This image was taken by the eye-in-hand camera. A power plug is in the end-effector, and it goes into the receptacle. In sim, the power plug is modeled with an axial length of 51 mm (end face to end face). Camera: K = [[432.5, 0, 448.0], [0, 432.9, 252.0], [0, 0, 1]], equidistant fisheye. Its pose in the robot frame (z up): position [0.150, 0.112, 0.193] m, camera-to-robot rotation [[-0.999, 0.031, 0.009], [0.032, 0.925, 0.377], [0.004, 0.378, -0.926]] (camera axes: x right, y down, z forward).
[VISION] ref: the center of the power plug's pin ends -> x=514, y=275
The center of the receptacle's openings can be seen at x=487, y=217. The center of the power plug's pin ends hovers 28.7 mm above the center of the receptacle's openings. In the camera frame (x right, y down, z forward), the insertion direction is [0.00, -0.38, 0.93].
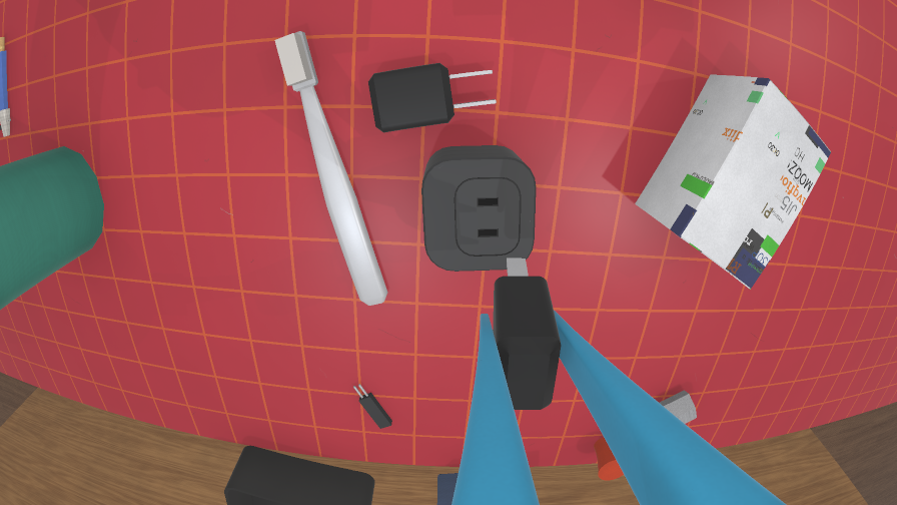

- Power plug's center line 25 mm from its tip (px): x=520, y=320
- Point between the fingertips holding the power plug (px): x=517, y=324
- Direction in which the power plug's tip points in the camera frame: [0.07, -0.47, 0.88]
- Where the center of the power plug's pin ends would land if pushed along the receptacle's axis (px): x=504, y=245
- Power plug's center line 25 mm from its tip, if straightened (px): x=527, y=312

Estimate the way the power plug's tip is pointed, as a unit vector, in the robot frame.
[-0.08, -0.10, -0.99]

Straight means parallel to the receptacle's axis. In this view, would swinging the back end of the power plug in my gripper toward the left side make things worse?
Yes

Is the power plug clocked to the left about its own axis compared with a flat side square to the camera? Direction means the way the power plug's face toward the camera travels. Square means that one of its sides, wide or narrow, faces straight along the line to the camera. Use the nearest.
No

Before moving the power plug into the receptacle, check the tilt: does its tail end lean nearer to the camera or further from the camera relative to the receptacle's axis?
Further

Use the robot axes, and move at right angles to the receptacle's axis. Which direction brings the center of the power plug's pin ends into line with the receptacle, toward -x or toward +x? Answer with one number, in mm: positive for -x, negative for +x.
-6.7

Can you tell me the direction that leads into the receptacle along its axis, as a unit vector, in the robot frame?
[0.00, 0.00, -1.00]

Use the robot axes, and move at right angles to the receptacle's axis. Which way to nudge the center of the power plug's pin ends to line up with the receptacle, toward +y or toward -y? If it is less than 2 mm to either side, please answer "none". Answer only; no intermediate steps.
-y

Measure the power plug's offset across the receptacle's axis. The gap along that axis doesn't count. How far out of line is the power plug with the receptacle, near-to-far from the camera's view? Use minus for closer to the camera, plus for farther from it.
+13.2 mm

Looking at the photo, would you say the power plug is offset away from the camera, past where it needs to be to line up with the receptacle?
Yes
